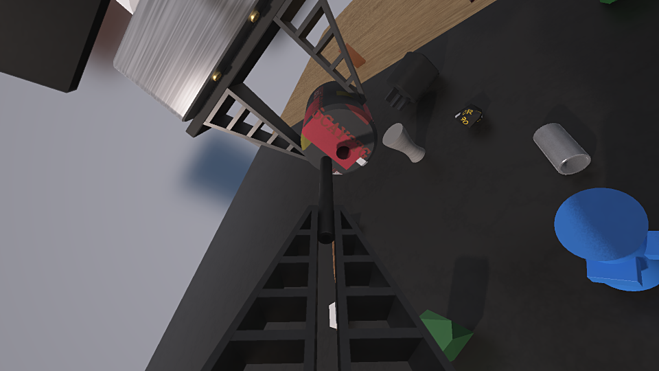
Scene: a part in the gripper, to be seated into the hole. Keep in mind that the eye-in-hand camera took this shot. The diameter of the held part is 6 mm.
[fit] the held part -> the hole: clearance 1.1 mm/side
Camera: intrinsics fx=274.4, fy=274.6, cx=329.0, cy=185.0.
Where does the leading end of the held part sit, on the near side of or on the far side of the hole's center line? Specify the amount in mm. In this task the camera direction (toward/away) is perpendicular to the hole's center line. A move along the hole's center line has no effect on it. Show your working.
Tip at (326, 161), hole at (343, 152)
Gap along the axis ≈ 10.5 mm
Pushed straight in, it lands at (326, 151)
Its miss has a component of 2.1 px to the near side
Scale that way ≈ 1.65 px/mm
Offset = 2.1 / 1.65 = 1.3 mm
So: Near side, 1.3 mm

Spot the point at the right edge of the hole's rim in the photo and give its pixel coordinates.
(351, 152)

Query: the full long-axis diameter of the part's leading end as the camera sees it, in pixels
12 px

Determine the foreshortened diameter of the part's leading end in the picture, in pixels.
10 px

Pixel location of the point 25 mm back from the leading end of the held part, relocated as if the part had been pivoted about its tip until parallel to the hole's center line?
(326, 188)

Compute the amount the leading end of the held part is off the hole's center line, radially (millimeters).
9.6 mm
